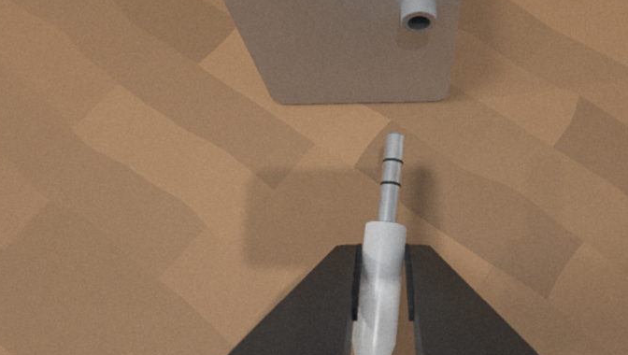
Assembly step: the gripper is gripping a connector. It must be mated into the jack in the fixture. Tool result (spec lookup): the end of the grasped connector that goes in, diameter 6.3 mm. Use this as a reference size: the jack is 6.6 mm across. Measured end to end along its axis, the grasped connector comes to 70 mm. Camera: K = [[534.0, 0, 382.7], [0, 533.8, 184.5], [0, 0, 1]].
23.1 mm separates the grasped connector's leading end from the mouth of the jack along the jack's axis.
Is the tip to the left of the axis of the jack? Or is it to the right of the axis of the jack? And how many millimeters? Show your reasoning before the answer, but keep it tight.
Tip at [395, 135], jack at [418, 22]
Gap along the axis ≈ 23.1 mm
Pushed straight in, it lands at [395, 71]
Its miss has a component of 24.2 px to the left
Scale that way ≈ 3.24 px/mm
Offset = 24.2 / 3.24 = 7.5 mm
Answer: Left, 7.5 mm
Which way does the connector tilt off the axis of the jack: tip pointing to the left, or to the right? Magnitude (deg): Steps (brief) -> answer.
Tip at [395, 135]
50 mm back along its center line: [378, 293]
If it were straight, that would be at [397, 294]
The difference has a component of 18.5 px to the left
At about 3.47 px/mm, that's 18.5 / 3.47 = 5.3 mm
Its tail end leans asin(5.3 / 50) = 6° that way, so its tip points to the right
Answer: Right, 6°
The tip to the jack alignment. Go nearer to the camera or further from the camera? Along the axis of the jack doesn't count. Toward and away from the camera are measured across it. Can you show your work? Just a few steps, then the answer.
Tip at [395, 135], jack at [418, 22]
Gap along the axis ≈ 23.1 mm
Pushed straight in, it lands at [395, 71]
Its miss has a component of 47.9 px further from the camera
Scale that way ≈ 1.85 px/mm
Offset = 47.9 / 1.85 = 25.9 mm
Answer: Nearer
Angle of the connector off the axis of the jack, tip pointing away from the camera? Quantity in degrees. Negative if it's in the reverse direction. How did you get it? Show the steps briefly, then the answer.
If it were straight, the connector would be seen about 65° from end-on
It's seen about 67° from end-on
Its tail end leans 67 - 65 = 2° further from the camera, so its tip points nearer to the camera
Answer: -2
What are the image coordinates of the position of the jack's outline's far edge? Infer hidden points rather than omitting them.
[418, 29]
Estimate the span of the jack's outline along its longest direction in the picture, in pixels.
23 px
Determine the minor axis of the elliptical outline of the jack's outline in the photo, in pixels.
14 px
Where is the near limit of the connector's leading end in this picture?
[395, 132]
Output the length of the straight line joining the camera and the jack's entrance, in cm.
16.0 cm
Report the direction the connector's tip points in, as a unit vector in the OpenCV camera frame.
[0.11, -0.95, 0.31]
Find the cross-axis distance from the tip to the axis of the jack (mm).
26.9 mm
